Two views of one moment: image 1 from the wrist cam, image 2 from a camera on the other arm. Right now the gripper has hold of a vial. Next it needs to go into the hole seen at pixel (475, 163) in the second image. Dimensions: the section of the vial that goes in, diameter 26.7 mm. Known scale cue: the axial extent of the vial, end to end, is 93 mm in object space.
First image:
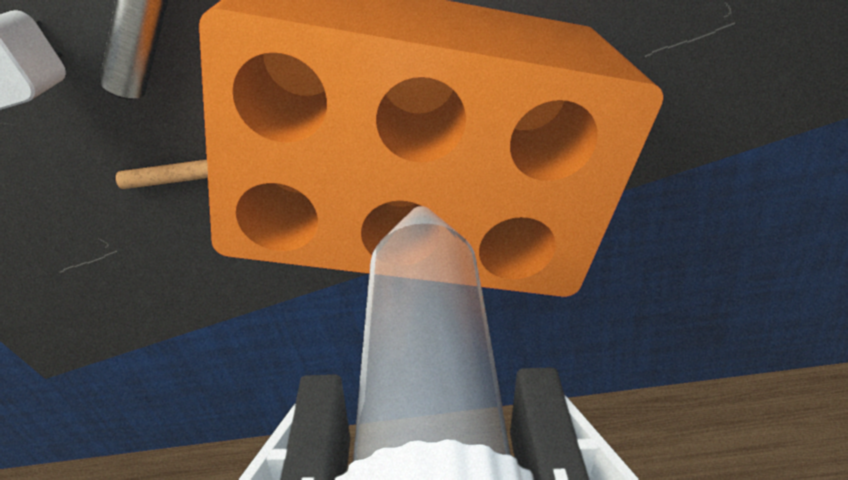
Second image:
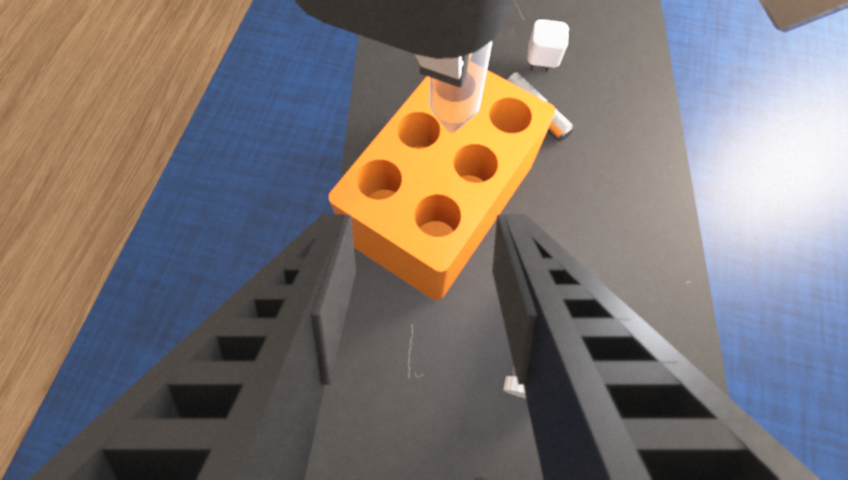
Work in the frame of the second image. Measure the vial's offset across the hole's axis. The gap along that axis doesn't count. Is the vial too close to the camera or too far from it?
Too far
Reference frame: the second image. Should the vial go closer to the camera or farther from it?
Closer
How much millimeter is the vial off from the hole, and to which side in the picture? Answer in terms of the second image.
17 mm to the left
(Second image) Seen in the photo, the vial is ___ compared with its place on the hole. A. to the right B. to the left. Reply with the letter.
B
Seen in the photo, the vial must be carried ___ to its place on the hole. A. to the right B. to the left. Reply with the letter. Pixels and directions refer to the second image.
A
